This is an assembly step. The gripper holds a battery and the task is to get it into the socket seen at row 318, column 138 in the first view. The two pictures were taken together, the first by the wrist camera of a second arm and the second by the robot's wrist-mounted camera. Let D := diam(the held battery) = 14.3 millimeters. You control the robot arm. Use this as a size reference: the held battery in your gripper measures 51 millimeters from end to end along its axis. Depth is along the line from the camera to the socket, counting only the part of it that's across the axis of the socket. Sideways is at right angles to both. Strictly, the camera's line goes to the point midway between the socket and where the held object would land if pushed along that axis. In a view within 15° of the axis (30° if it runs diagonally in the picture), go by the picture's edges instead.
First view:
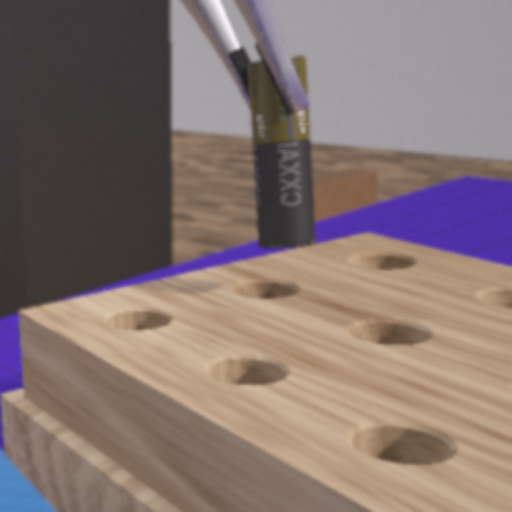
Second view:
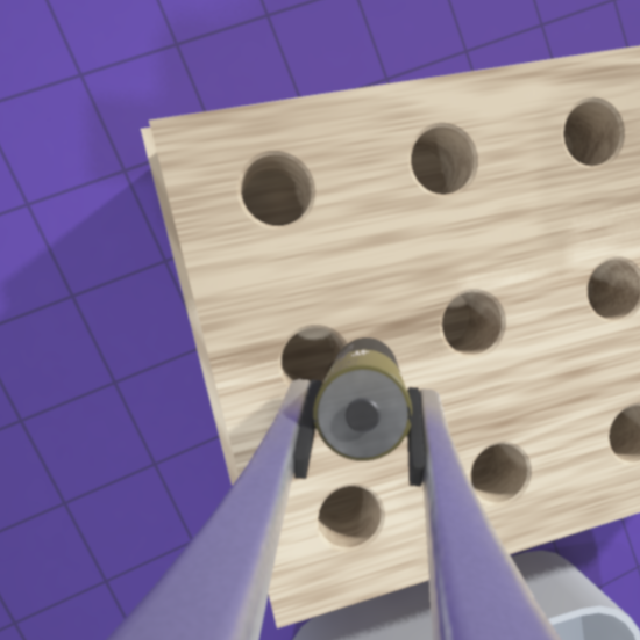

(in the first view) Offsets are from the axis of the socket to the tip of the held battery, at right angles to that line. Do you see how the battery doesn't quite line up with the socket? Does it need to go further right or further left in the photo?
It needs to go further left.
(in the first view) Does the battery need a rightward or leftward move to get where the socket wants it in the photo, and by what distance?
Leftward, 37.9 mm
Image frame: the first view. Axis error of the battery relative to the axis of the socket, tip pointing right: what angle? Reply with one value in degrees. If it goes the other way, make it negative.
+3.7
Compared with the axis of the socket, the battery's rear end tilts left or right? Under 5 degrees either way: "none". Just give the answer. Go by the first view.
none
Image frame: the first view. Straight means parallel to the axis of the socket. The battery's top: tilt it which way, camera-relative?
Toward the camera.
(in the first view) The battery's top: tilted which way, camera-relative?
Away from the camera.
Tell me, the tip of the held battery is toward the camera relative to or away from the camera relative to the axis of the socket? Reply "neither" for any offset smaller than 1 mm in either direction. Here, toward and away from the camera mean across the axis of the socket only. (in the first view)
Away
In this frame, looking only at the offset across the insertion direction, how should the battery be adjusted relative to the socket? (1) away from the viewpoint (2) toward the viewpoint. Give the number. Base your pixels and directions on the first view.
2
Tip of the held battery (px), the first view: (287, 246)
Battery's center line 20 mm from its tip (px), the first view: (282, 172)
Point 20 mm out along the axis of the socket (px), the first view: (136, 248)
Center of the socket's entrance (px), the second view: (350, 518)
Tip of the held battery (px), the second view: (366, 368)
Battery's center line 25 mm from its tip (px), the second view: (364, 386)
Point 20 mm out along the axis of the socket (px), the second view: (364, 553)
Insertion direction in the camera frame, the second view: [-0.22, -0.11, 0.97]
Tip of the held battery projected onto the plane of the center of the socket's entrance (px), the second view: (354, 359)
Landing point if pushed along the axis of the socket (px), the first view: (285, 298)
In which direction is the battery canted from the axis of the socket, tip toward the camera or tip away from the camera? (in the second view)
Away
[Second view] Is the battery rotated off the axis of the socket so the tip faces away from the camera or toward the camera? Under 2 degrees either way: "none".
Away
